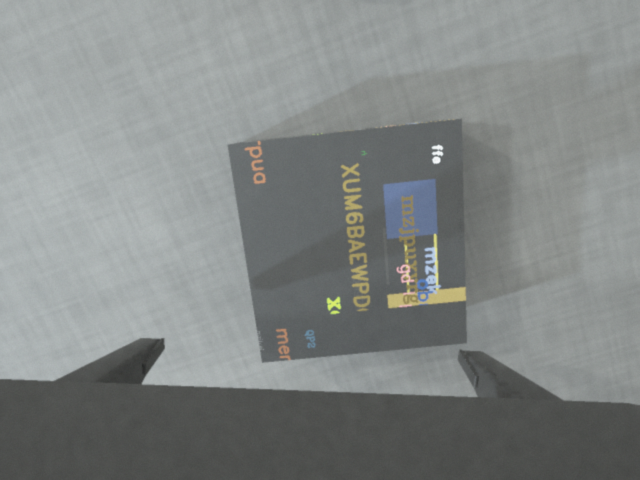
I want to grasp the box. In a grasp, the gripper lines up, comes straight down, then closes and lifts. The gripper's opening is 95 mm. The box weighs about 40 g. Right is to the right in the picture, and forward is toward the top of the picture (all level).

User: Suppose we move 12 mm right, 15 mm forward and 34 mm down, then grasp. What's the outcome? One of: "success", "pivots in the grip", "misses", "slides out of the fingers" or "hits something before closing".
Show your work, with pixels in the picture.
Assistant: Open fingertips: (222, 265) and (464, 274)
Their height above the table: 10 mm
Way in: clear.
The fingers overlap it by 17 mm from their tips.
Width at the pads: 76 mm
Once gripped, the pads press on it about 5° from head-on.
Weight: about 40 g
Center of mass: (351, 240), 14 mm horizontally from the middle of where it's gripped
The pads can hold that.
Answer: success

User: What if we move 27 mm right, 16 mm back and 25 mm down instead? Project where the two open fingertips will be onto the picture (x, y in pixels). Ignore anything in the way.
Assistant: (260, 350) and (504, 360)

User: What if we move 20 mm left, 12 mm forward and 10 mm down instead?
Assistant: (113, 297) and (393, 309)
